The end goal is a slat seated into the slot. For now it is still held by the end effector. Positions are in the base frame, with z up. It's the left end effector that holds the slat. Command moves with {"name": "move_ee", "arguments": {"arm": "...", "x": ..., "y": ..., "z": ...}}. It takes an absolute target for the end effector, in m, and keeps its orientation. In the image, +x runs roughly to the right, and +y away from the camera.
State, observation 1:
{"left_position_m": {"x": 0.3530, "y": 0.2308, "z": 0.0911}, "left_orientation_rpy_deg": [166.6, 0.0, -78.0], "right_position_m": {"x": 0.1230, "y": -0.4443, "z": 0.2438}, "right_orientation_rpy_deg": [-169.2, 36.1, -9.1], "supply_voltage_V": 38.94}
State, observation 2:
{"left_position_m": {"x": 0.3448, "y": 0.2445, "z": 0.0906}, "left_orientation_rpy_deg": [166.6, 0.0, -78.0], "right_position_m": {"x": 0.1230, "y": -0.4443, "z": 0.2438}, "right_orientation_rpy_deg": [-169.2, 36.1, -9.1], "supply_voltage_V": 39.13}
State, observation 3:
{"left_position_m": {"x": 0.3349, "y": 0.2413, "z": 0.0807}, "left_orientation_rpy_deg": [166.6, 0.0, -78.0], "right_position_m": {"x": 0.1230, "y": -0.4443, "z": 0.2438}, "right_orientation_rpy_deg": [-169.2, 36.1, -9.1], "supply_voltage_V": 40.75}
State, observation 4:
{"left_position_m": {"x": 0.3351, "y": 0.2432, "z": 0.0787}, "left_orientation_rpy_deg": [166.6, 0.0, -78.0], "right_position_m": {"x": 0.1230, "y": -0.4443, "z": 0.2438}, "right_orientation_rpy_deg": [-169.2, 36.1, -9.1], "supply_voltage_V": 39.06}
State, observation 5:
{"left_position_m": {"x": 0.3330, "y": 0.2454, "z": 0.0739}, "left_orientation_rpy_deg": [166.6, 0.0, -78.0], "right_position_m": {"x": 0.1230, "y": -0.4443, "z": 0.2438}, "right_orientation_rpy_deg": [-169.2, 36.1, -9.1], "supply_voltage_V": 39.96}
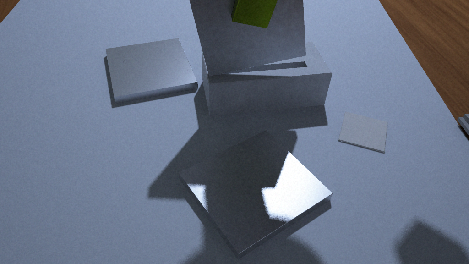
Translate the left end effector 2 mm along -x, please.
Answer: {"name": "move_ee", "arguments": {"arm": "left", "x": 0.3310, "y": 0.2454, "z": 0.0739}}
